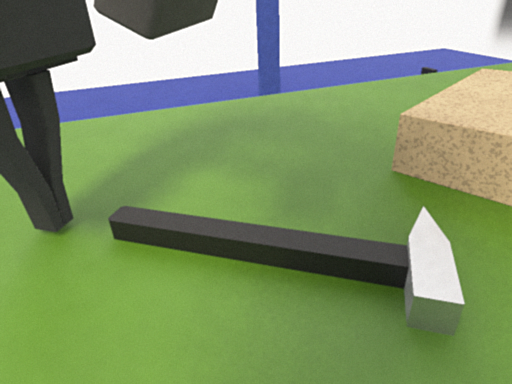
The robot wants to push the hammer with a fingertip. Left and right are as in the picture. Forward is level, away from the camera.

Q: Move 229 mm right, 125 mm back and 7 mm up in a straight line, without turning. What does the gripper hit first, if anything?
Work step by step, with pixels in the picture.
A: Path of the gripper's tip: (54, 223) to (479, 372)
Height above the table: 4 mm to 11 mm
After 39 mm, a finger hits the hammer at (108, 218).
Answer: The hammer
